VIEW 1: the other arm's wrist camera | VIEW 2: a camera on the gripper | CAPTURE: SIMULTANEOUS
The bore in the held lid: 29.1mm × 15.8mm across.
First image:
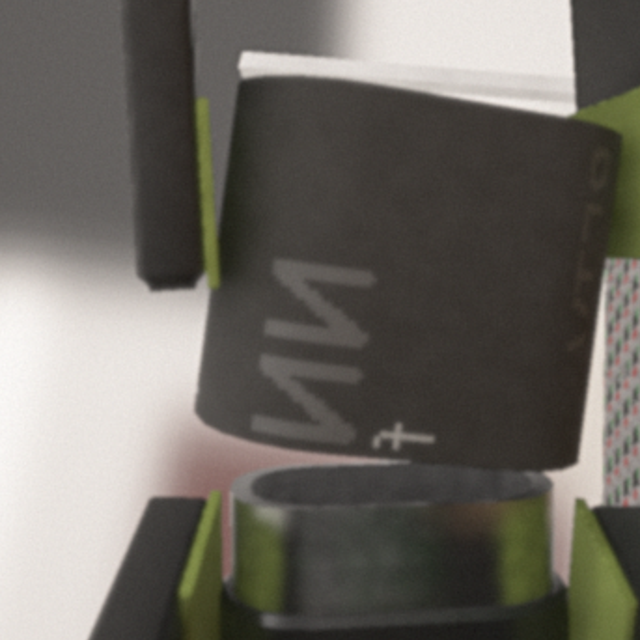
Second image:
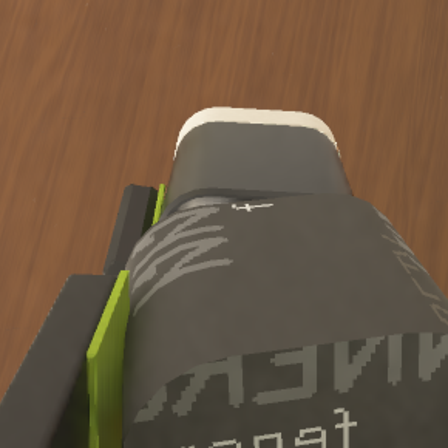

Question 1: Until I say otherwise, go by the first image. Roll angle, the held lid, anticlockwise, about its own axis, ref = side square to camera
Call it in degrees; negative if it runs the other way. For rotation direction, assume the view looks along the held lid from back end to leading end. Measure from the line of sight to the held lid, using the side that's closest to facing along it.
16.1
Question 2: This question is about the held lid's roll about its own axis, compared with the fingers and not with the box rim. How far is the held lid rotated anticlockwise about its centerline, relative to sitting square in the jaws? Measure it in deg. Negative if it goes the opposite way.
3.6
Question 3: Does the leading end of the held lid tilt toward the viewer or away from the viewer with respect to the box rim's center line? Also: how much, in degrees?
Toward, 0.7°
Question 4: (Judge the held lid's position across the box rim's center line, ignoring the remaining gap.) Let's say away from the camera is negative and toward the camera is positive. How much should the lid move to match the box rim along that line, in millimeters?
+2 mm
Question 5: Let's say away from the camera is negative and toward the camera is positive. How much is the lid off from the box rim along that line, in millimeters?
-2 mm
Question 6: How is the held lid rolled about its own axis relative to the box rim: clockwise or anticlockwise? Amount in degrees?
Anticlockwise, 5.8°
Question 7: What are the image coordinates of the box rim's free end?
[391, 481]
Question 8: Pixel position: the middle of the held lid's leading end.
[386, 432]
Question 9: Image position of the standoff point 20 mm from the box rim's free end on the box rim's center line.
[388, 247]
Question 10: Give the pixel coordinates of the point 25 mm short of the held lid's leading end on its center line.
[424, 150]
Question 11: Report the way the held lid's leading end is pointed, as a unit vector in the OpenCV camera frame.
[-0.14, 0.99, 0.00]
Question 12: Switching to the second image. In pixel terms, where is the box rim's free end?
[263, 276]
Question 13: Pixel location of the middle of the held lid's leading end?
[265, 275]
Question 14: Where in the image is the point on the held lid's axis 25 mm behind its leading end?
[314, 422]
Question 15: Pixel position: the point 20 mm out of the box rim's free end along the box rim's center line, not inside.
[268, 378]
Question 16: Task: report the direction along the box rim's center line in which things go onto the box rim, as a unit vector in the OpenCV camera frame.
[-0.02, -0.24, 0.97]
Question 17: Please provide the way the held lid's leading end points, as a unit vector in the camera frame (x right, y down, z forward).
[-0.16, -0.26, 0.95]
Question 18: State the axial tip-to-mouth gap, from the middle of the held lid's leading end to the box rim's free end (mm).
4 mm
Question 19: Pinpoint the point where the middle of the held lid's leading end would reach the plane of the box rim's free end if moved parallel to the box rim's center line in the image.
[264, 260]
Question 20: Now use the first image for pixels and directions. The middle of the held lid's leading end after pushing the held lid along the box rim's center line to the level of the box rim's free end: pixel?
[387, 474]
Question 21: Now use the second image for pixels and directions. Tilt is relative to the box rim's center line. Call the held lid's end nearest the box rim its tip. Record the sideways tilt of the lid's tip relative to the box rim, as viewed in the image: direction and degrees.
Left, 8.4°
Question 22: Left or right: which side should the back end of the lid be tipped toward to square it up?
Left
